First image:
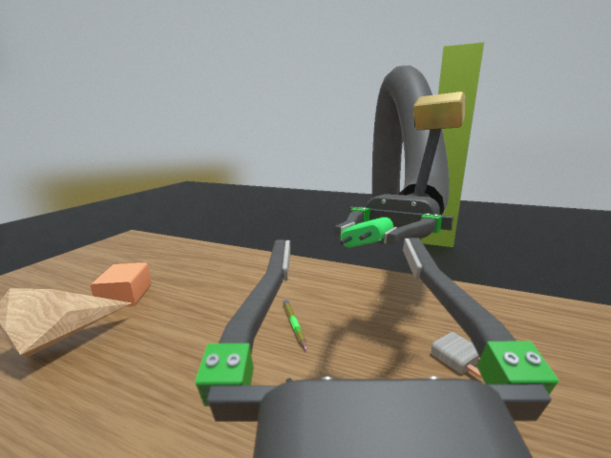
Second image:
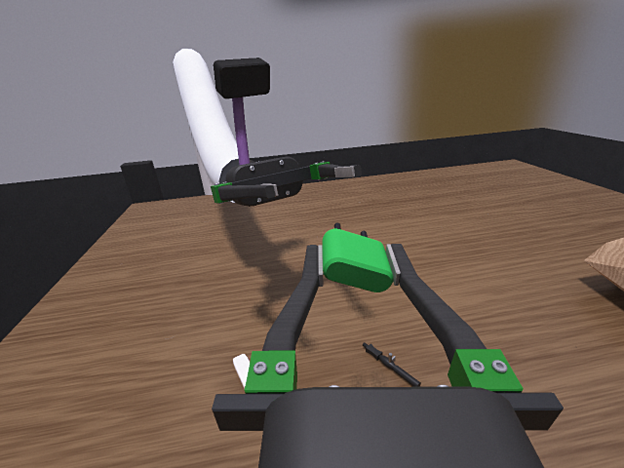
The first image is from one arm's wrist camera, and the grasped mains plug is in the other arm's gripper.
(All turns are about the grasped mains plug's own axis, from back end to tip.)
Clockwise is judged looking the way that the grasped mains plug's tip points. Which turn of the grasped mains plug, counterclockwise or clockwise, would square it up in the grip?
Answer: Counterclockwise

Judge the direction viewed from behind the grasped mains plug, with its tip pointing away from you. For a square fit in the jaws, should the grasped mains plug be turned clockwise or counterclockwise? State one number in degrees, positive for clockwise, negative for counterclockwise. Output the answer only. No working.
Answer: -20
